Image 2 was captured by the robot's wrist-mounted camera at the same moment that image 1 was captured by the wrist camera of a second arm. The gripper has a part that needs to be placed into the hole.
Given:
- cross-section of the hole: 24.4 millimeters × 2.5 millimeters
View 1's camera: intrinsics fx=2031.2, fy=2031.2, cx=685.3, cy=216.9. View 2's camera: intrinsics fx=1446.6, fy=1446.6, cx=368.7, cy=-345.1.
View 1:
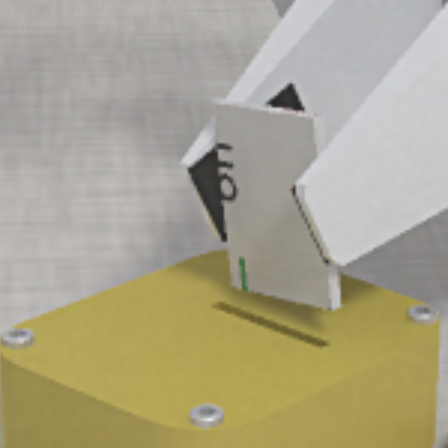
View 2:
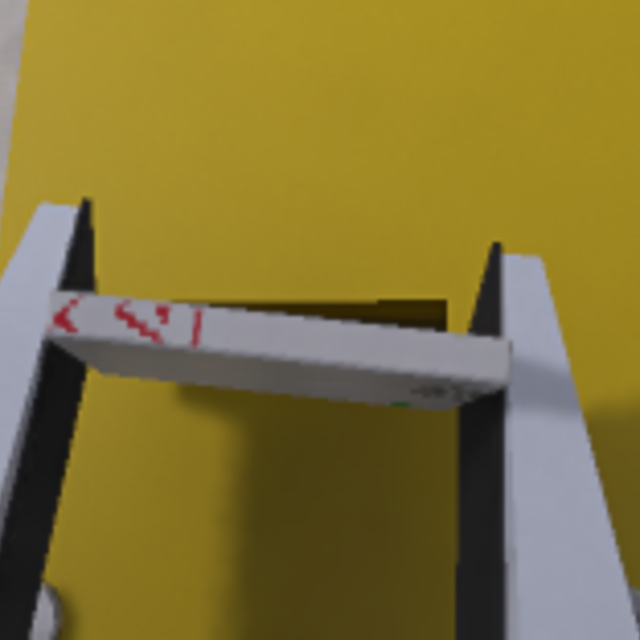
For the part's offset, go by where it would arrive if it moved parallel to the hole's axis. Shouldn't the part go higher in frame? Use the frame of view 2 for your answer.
Yes
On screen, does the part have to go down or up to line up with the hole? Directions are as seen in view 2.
Up
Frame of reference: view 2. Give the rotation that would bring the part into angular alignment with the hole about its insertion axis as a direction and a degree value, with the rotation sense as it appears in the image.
anticlockwise 5 deg
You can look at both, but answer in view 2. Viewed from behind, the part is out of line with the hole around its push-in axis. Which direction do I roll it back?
Counterclockwise
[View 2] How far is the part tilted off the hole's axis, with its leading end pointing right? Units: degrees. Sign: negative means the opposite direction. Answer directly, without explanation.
-9
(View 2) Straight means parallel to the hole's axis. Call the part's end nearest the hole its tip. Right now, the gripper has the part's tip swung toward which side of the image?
Left
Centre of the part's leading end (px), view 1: (285, 297)
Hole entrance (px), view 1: (269, 324)
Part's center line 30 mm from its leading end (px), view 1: (267, 119)
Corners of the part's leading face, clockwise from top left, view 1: (232, 287), (241, 284), (341, 307), (331, 311)
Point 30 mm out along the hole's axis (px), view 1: (271, 151)
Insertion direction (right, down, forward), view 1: [-0.08, 0.93, 0.35]
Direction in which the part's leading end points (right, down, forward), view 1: [0.04, 0.96, 0.28]
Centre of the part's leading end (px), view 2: (274, 376)
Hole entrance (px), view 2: (281, 319)
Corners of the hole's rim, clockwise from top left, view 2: (120, 301), (446, 300), (447, 338), (117, 338)
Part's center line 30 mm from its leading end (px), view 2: (278, 339)
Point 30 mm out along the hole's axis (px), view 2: (206, 265)
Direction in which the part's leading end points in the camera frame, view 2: [-0.06, 0.50, 0.87]
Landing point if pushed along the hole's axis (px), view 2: (281, 379)
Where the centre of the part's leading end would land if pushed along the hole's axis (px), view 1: (285, 316)
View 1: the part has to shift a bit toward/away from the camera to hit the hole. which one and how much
toward, 3 mm
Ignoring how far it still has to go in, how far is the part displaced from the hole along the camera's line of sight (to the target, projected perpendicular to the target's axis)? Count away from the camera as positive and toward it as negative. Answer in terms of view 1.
+3 mm
